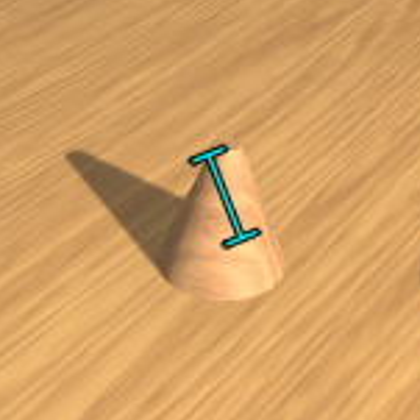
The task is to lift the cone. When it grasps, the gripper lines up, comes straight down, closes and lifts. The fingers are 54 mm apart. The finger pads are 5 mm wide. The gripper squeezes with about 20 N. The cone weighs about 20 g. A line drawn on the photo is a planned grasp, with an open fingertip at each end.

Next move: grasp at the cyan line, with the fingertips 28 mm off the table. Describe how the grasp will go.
It's held firmly, and lifts cleanly.
